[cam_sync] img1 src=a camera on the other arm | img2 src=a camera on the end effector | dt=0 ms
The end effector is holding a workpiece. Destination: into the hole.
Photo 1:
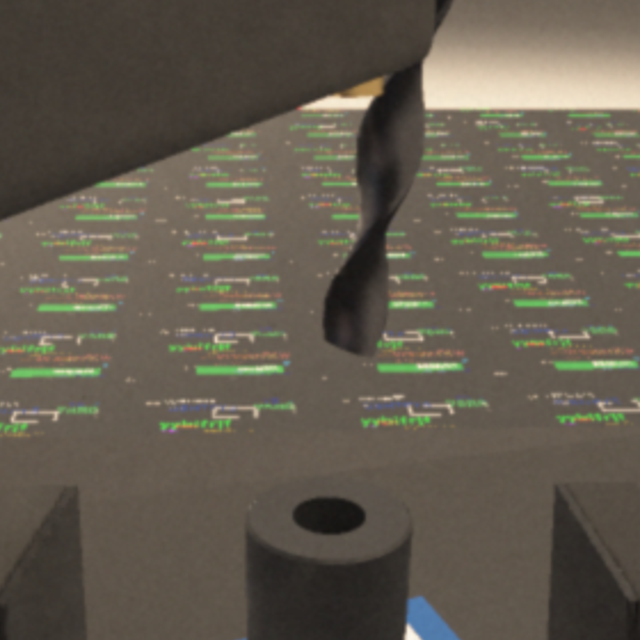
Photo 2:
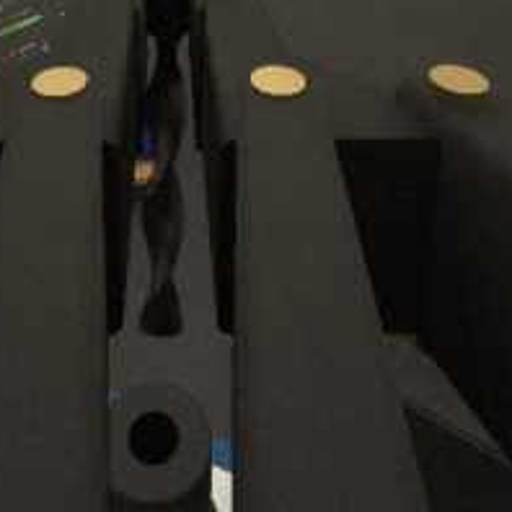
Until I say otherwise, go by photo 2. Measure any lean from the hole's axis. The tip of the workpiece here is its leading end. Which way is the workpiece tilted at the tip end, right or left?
Left
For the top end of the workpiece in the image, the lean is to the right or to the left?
right
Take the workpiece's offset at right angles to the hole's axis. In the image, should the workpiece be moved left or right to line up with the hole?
Left
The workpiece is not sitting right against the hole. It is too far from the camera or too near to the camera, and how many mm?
Too far from the camera, by 0.9 mm.
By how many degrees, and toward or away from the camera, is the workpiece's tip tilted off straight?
13 degrees, toward the camera.
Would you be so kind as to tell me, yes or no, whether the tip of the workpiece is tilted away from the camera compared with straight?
No
